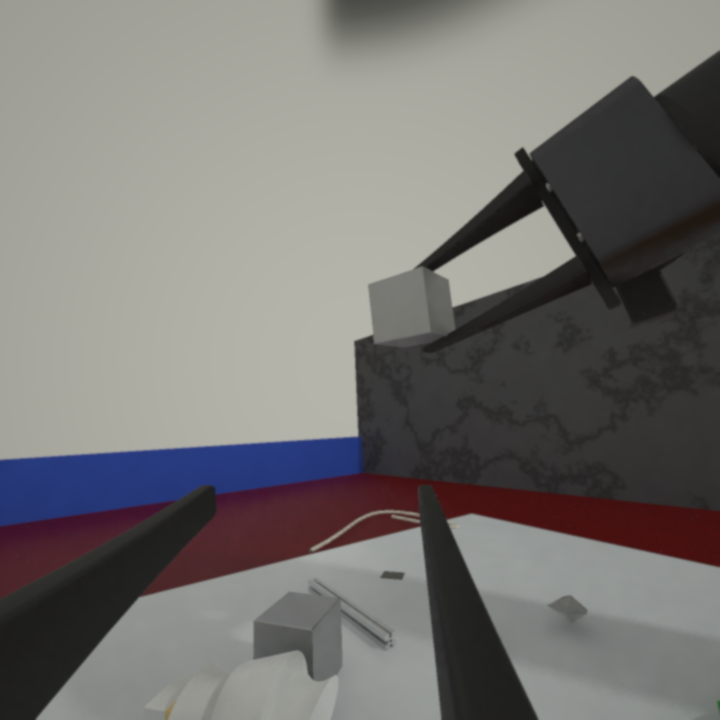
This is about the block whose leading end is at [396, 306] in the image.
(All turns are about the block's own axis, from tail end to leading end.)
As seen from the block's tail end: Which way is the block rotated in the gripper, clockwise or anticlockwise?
anticlockwise

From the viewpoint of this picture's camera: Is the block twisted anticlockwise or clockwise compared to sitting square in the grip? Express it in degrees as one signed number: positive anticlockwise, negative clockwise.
-18

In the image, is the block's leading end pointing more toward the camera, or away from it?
toward

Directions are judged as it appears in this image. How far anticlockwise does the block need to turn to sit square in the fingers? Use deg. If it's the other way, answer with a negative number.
+18
